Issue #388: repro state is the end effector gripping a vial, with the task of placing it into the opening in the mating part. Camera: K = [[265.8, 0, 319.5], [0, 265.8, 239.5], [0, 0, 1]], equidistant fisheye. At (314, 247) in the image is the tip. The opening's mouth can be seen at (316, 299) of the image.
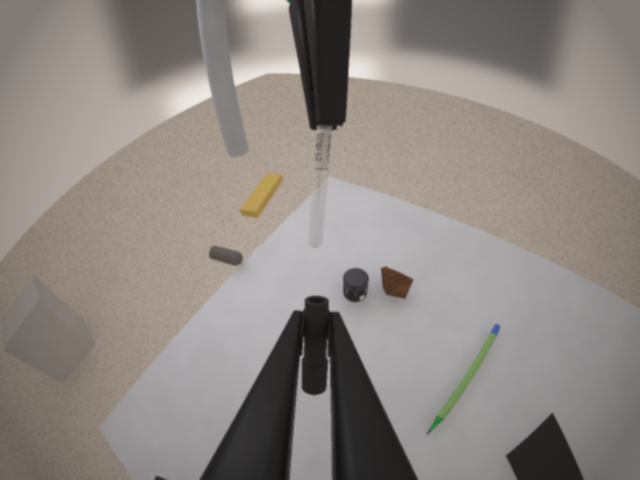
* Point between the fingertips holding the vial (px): (327, 127)
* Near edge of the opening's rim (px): (316, 302)
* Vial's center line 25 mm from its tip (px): (318, 205)
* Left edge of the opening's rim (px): (308, 299)
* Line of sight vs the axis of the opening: 68°
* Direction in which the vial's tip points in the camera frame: [-0.08, 0.99, 0.14]
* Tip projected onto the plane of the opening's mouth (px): (313, 295)
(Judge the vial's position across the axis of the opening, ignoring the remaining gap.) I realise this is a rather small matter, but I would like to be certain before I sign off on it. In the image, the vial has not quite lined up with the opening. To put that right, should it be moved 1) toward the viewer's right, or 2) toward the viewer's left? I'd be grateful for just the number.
1
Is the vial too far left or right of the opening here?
left
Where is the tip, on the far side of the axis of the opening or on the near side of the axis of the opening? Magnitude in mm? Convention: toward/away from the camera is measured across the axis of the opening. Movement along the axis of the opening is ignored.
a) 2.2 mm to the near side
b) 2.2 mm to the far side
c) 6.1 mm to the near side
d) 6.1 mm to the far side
d
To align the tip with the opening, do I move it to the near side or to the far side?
Near side
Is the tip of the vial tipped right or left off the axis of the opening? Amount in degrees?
3° left
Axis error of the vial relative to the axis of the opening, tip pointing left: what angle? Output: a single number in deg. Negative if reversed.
3
